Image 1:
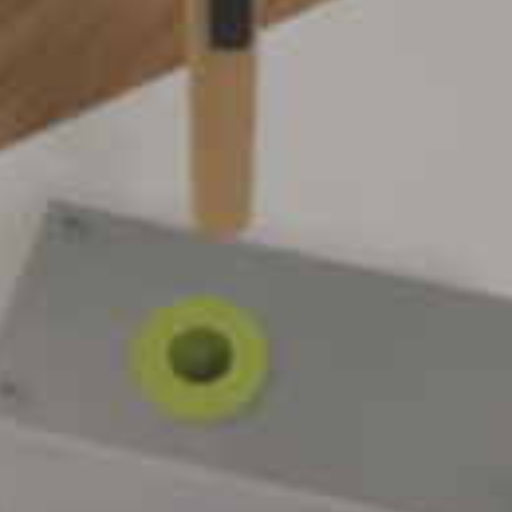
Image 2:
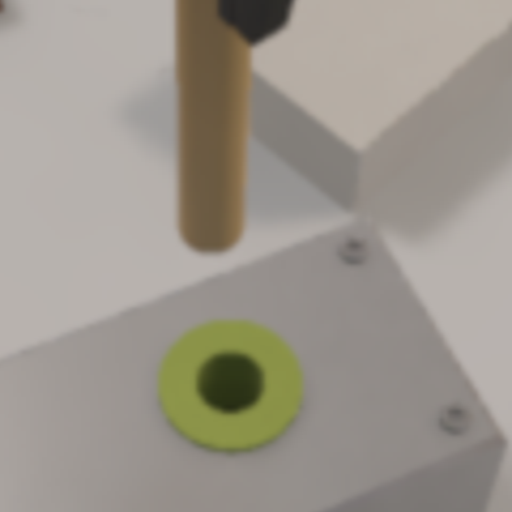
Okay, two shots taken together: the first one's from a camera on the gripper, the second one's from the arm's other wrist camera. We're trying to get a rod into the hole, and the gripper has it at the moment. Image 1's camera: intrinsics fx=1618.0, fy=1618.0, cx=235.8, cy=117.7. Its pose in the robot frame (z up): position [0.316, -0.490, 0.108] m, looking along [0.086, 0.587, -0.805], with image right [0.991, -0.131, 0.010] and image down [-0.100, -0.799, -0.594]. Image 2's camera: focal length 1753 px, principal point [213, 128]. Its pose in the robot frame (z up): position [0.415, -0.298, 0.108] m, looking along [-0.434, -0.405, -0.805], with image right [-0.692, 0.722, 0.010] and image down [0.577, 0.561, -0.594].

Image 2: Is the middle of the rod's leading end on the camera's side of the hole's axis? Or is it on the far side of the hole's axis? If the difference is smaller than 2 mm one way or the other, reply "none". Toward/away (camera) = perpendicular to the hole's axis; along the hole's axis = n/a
none

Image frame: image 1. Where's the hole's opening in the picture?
[200, 355]

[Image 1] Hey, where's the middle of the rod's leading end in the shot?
[221, 212]

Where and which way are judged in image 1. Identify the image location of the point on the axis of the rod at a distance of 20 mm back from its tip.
[221, 121]

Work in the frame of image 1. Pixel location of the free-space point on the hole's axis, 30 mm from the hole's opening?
[198, 249]

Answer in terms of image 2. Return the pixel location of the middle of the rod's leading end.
[211, 226]

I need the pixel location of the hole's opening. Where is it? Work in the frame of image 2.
[230, 382]

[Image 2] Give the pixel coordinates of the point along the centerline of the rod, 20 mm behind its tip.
[212, 127]

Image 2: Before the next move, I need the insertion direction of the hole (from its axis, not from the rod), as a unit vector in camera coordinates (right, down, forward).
[-0.01, 0.59, 0.80]

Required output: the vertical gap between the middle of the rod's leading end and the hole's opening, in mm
40.9

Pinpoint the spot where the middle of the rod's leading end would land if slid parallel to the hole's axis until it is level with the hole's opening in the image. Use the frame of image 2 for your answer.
[208, 388]

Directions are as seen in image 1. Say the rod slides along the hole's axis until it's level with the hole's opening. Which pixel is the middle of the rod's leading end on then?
[220, 362]
